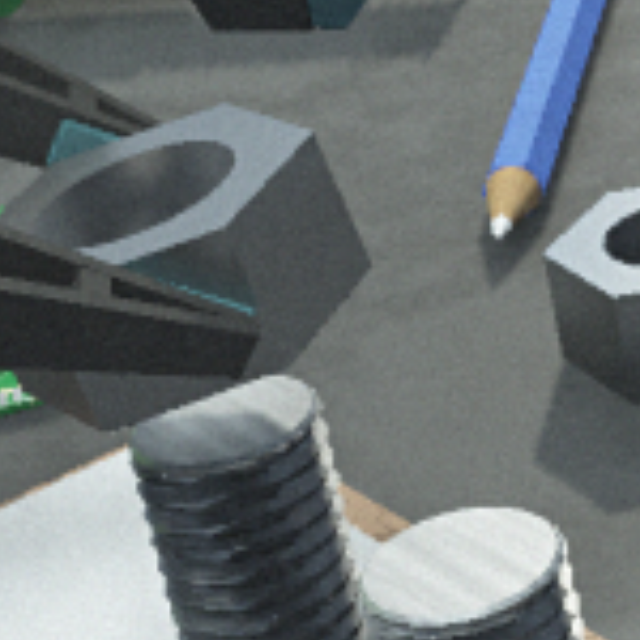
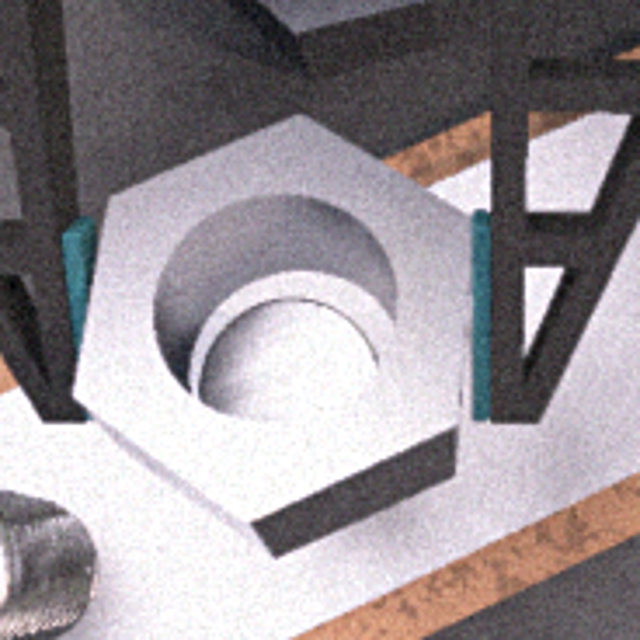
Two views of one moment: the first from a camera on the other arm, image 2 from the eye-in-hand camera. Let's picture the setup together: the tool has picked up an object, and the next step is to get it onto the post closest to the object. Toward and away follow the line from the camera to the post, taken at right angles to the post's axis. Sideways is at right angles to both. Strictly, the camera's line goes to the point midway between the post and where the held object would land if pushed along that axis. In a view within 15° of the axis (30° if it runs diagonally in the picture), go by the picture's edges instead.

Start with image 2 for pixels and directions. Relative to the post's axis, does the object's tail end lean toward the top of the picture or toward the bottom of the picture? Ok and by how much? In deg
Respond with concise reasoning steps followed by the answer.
Bottom at (296, 371)
10 mm back along its center line: (284, 334)
If it were straight, that would be at (281, 353)
The difference has a component of 19.3 px toward the top of the picture
At about 11.12 px/mm, that's 19.3 / 11.12 = 1.7 mm
Its tail end leans asin(1.7 / 10) = 10° that way, so its bottom points toward the bottom of the picture
So: 10 degrees up

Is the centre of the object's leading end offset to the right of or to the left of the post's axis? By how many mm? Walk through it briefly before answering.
Bottom at (296, 371), post at (288, 386)
Gap along the axis ≈ 9.6 mm
Pushed straight on, it lands at (309, 386)
Its miss has a component of 20.4 px to the right
Scale that way ≈ 9.6 px/mm
Offset = 20.4 / 9.6 = 2.1 mm
So: 2.1 mm right

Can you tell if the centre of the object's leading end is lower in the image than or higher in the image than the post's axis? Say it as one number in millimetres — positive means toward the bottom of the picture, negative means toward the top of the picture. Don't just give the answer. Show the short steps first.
Bottom at (296, 371), post at (288, 386)
Gap along the axis ≈ 9.6 mm
Pushed straight on, it lands at (309, 386)
Its miss has a component of 0.5 px toward the top of the picture
Scale that way ≈ 9.6 px/mm
Offset = 0.5 / 9.6 = 0.1 mm
So: -0.1
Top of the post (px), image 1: (222, 417)
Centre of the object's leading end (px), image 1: (200, 330)
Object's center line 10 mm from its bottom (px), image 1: (162, 250)
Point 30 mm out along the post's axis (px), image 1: (158, 163)
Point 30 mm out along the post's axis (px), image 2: (236, 332)
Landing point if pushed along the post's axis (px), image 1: (220, 408)
